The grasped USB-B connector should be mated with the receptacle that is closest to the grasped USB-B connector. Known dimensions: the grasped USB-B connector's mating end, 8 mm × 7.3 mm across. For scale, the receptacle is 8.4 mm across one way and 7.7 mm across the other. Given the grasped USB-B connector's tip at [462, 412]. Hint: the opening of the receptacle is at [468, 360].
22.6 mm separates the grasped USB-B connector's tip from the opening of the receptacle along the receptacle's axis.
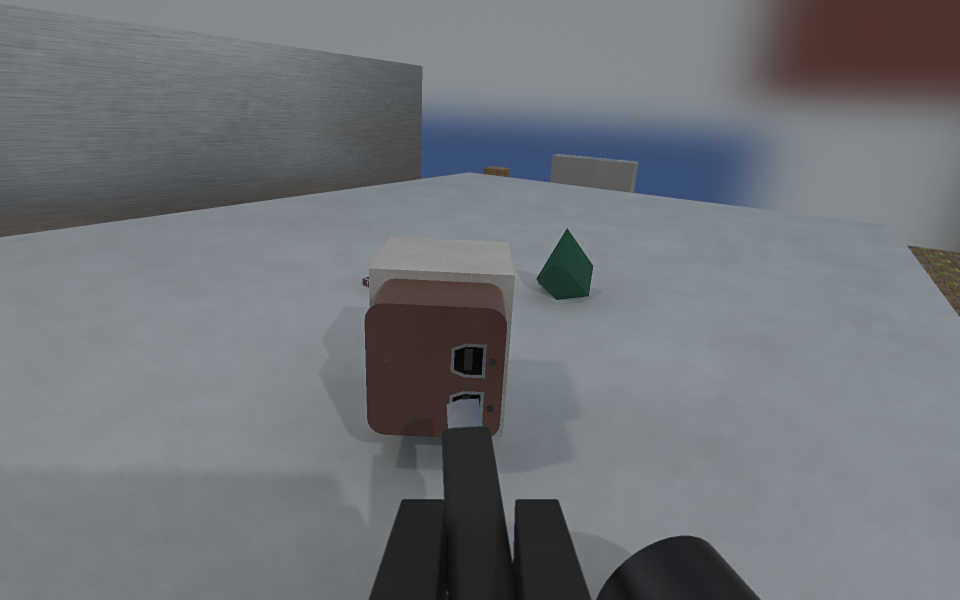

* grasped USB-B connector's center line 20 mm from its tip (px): [469, 477]
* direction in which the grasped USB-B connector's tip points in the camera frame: [-0.09, -0.45, 0.89]
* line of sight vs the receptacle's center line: 27°
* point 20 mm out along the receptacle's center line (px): [466, 399]
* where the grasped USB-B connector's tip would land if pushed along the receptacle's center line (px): [465, 367]
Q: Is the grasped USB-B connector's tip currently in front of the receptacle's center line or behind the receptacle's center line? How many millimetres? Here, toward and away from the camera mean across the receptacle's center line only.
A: 2.0 mm behind
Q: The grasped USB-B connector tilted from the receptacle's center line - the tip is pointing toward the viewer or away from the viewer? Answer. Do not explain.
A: toward
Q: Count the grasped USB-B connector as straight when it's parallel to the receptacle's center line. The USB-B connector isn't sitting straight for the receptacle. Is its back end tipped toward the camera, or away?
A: Away
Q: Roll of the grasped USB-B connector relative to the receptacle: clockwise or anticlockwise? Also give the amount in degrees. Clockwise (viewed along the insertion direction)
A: 3° anticlockwise
